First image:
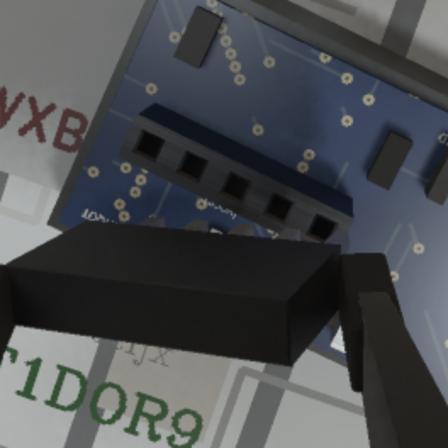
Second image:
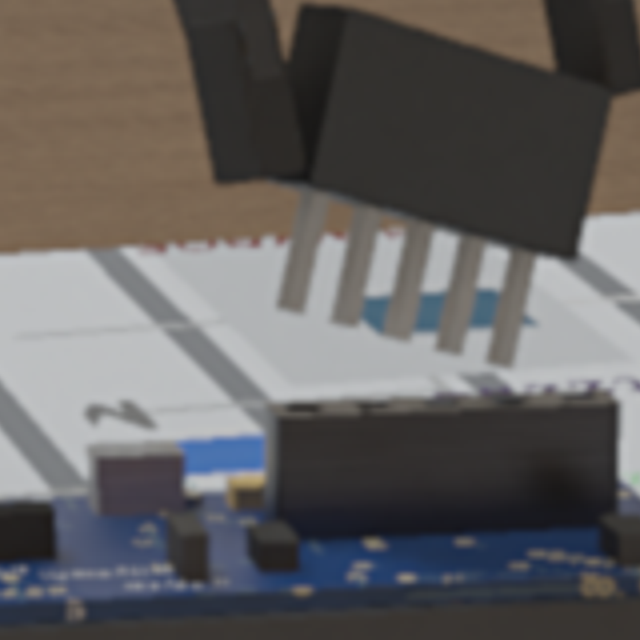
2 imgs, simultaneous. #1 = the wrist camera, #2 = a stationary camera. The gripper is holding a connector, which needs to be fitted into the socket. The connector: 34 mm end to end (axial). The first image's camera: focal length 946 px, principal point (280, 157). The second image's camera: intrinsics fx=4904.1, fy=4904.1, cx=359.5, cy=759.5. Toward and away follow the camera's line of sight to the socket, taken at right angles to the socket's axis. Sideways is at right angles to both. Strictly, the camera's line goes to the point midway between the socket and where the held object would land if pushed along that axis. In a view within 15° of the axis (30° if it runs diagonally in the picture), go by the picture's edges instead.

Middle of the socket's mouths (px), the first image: (235, 187)
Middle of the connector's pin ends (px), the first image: (246, 231)
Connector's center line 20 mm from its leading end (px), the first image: (189, 275)
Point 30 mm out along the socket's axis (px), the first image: (211, 237)
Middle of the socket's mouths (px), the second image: (443, 402)
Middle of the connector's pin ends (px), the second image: (396, 340)
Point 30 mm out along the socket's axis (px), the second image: (444, 139)
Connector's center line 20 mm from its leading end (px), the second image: (433, 168)
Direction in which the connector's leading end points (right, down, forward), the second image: [-0.21, 0.98, 0.03]
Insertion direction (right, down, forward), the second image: [0.00, 0.96, 0.27]
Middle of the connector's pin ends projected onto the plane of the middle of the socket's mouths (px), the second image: (395, 396)
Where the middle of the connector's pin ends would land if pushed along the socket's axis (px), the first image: (250, 221)

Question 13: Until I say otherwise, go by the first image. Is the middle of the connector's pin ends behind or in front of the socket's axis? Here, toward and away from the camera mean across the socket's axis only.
Behind

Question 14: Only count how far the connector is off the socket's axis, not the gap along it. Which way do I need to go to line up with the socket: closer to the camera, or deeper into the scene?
Closer to the camera.

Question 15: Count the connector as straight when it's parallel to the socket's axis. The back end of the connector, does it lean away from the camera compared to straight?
Yes

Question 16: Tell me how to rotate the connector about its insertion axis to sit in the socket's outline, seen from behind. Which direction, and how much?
Clockwise, 27 degrees

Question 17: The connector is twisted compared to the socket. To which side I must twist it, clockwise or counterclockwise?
Clockwise
